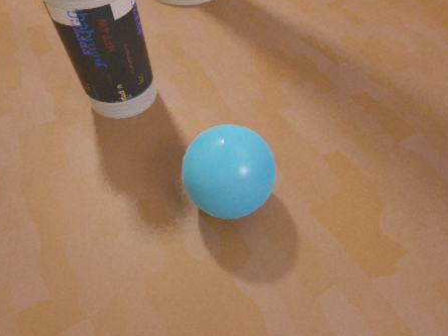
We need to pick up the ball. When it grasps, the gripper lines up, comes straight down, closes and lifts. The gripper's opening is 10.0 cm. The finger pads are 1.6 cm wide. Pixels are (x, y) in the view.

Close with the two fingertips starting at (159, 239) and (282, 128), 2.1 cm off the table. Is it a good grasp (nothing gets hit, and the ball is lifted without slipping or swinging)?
Yes
